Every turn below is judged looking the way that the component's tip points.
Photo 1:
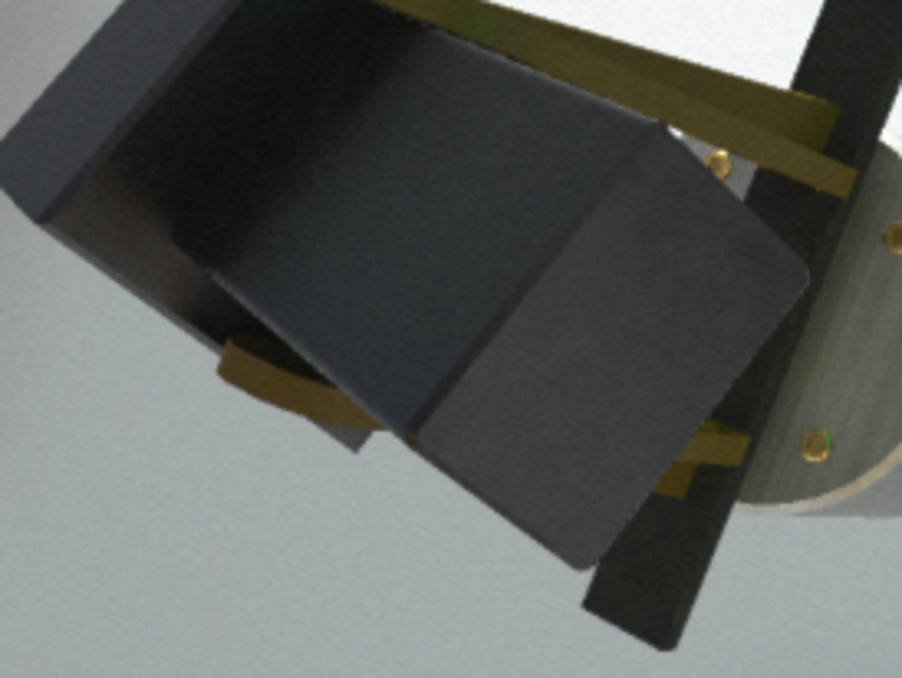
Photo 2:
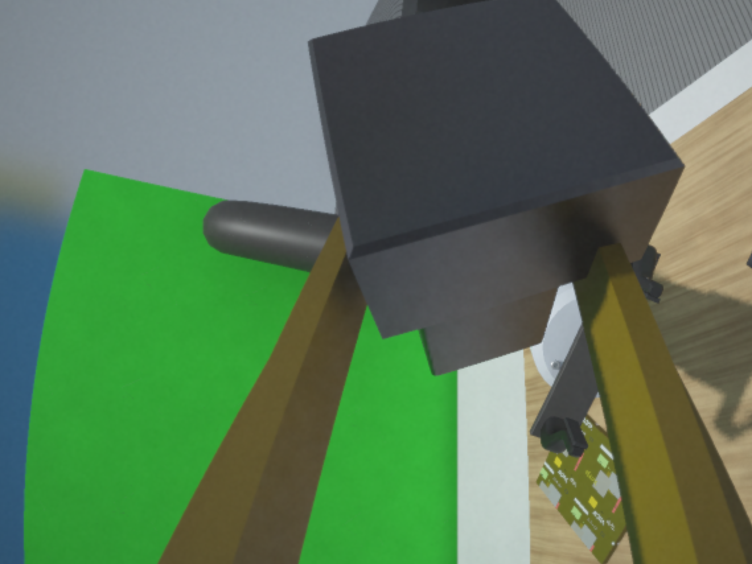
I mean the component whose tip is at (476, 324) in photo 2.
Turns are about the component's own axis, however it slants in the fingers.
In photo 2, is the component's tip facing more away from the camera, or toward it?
away
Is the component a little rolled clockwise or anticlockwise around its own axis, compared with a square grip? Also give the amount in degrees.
19° anticlockwise
